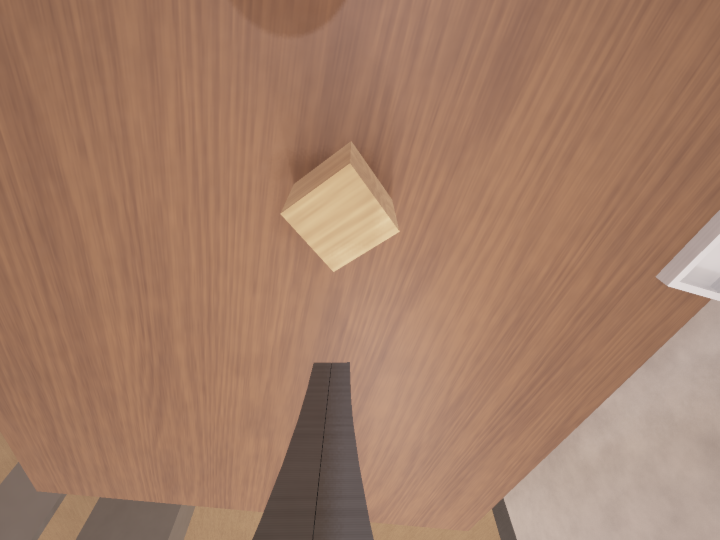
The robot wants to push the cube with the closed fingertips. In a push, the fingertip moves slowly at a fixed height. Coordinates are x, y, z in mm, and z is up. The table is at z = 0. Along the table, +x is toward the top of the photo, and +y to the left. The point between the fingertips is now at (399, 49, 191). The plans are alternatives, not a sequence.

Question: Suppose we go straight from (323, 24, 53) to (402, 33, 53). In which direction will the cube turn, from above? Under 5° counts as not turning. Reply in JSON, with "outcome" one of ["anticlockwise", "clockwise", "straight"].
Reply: {"outcome": "anticlockwise"}

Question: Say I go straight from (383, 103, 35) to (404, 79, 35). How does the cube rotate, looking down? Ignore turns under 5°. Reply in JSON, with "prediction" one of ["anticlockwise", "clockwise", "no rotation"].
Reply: {"prediction": "clockwise"}

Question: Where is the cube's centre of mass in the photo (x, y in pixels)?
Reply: (342, 206)

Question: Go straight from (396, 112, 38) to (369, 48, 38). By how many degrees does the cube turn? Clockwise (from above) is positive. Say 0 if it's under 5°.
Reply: -27

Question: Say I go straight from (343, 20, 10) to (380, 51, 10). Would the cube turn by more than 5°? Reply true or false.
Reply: true
